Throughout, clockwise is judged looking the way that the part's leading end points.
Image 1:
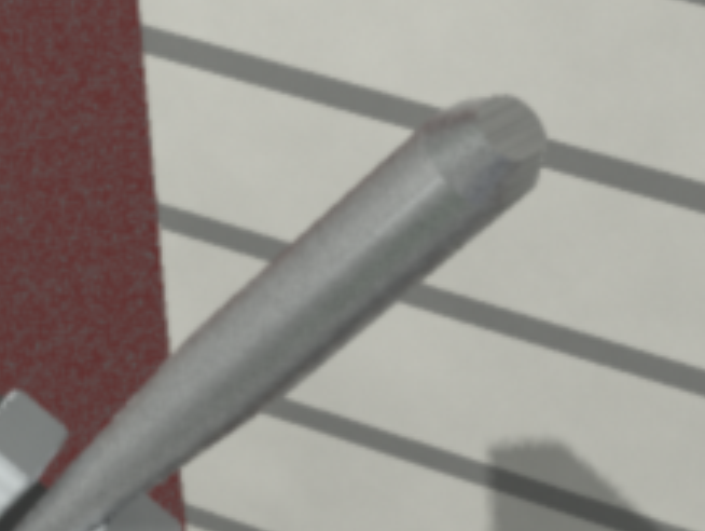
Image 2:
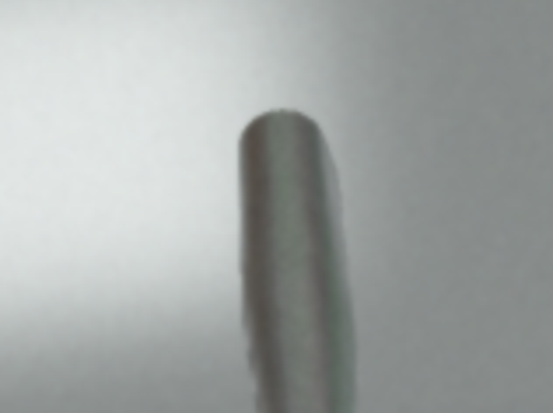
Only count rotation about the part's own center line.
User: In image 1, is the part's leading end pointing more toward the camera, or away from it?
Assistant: Toward
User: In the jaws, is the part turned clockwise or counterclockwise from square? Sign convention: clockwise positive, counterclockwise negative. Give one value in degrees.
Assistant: -18
